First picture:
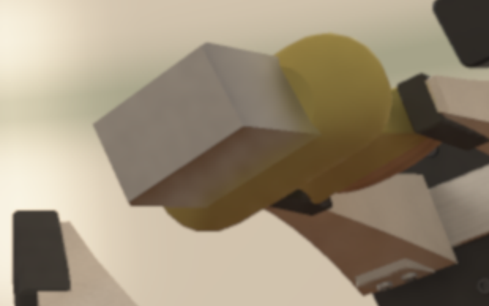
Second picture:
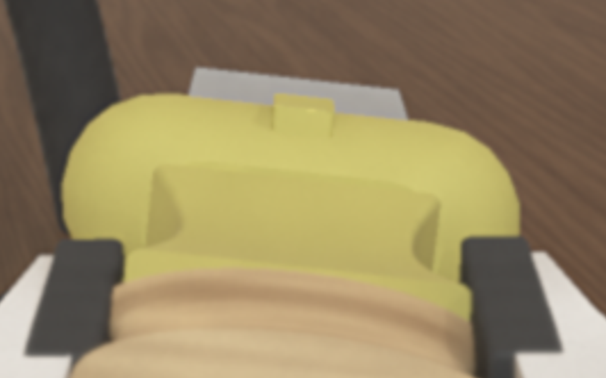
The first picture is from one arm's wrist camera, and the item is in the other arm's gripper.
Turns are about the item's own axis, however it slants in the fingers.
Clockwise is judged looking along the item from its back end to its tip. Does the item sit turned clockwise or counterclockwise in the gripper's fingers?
clockwise
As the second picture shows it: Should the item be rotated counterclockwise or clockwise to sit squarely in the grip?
counterclockwise
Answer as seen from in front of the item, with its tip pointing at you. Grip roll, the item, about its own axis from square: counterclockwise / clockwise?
counterclockwise
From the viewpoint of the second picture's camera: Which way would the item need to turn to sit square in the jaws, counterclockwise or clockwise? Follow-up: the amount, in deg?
counterclockwise, 7 deg
